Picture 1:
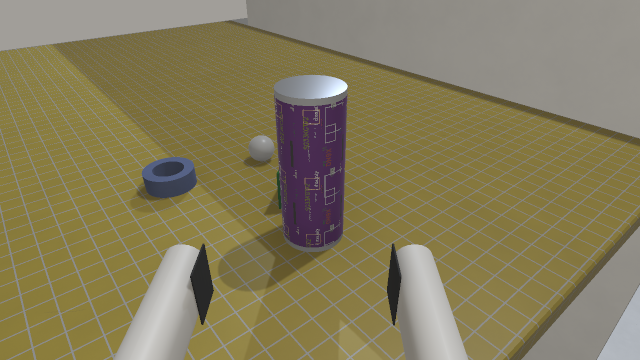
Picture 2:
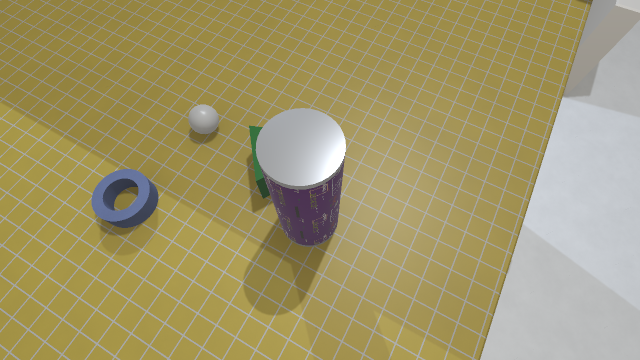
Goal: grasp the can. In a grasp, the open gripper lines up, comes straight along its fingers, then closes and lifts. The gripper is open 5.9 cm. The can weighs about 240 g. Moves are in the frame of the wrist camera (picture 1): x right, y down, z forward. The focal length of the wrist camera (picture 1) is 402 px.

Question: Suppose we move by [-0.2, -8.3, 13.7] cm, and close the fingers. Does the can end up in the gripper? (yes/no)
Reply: no

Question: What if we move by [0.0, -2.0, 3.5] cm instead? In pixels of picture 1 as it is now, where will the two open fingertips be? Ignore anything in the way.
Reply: [232, 200] and [374, 200]

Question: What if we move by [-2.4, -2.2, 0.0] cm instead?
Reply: [135, 200] and [315, 199]

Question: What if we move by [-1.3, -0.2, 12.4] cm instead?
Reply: [242, 221] and [335, 221]
